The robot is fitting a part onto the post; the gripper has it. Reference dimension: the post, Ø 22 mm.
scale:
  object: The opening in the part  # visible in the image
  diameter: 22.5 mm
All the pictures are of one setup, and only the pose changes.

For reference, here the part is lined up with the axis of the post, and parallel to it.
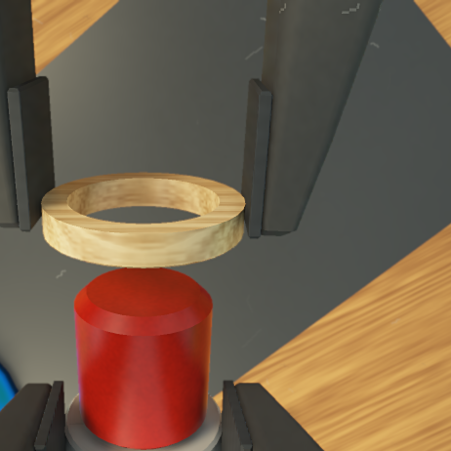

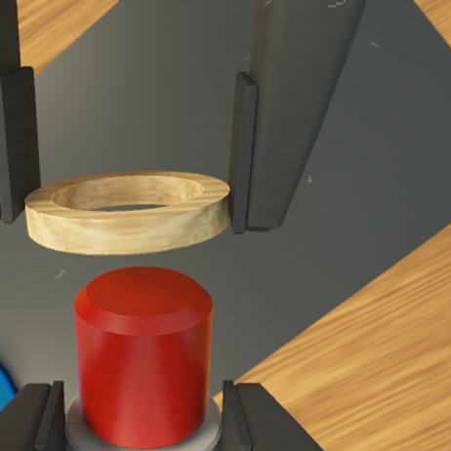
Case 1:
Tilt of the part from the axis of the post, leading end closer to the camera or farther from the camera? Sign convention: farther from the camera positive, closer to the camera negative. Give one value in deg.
-4
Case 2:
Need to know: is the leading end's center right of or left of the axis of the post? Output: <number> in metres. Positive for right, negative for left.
-0.002
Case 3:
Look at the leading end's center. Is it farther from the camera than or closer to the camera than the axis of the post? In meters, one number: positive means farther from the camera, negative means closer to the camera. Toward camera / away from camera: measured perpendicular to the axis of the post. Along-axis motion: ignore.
0.000
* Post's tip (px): (143, 289)

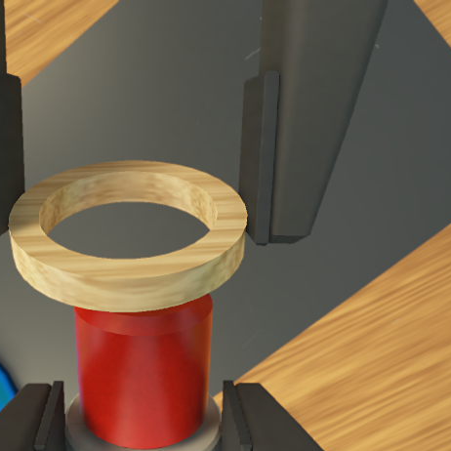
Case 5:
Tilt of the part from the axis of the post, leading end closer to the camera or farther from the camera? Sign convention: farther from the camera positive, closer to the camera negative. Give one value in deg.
11
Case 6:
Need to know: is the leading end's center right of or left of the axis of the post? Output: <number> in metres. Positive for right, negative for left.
-0.002
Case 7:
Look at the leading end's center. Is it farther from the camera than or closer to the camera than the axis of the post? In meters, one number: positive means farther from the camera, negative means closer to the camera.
-0.012
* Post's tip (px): (143, 289)

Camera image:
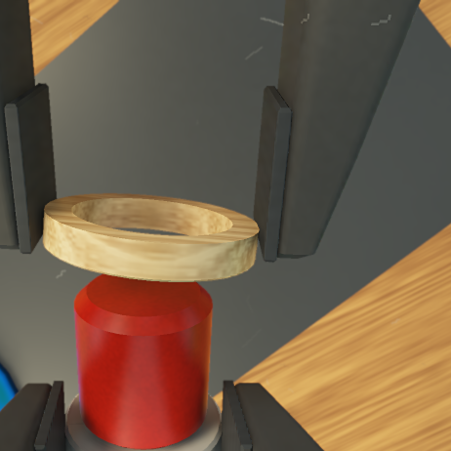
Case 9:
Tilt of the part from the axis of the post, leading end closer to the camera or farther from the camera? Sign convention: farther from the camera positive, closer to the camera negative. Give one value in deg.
-7
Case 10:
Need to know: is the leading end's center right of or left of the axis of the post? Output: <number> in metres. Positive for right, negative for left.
0.001
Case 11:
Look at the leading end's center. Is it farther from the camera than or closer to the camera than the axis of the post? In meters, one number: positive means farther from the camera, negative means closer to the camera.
-0.006
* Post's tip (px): (143, 289)

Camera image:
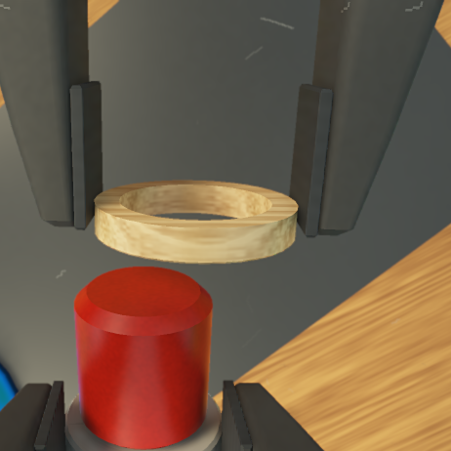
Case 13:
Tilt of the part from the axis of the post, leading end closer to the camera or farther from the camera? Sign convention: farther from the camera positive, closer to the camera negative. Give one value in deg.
-4
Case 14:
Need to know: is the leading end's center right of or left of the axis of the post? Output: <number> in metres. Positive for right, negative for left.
0.008
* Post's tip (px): (143, 289)

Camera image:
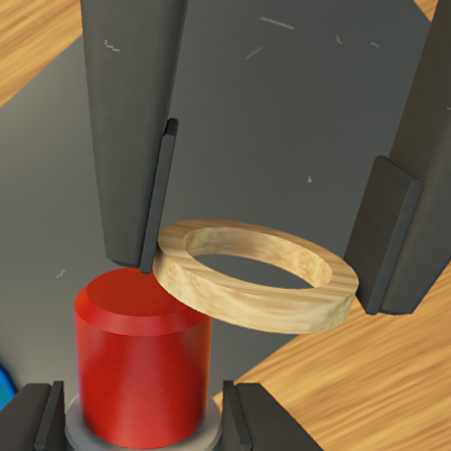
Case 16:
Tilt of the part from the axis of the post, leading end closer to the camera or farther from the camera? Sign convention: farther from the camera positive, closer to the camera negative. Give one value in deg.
-2
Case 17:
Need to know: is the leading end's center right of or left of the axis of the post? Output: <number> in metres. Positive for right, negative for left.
0.016
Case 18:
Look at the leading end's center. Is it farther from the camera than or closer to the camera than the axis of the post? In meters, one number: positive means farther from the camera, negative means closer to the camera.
-0.002
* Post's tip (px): (143, 289)

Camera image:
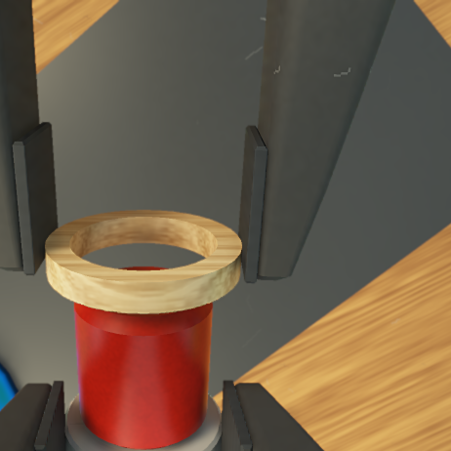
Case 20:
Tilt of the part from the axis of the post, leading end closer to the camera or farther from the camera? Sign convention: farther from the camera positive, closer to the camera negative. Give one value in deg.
0
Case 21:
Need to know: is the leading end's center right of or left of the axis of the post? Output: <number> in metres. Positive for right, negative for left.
0.000
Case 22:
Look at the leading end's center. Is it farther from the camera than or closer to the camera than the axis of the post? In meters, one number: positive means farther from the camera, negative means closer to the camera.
0.000
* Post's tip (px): (143, 289)

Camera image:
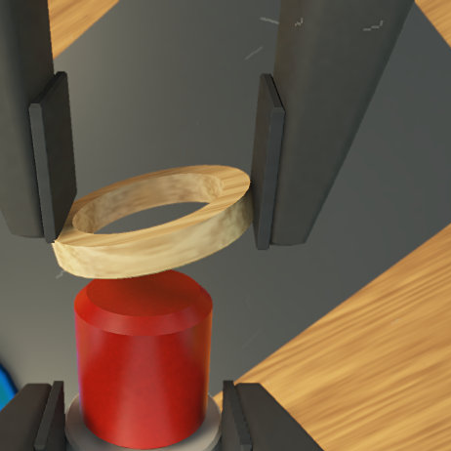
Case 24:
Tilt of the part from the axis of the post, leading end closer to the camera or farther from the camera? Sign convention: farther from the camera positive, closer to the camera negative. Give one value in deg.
1
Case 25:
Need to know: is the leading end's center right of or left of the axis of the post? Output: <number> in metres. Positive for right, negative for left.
0.002
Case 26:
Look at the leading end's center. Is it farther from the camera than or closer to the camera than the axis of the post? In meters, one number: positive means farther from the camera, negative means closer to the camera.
-0.002
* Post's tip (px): (143, 289)
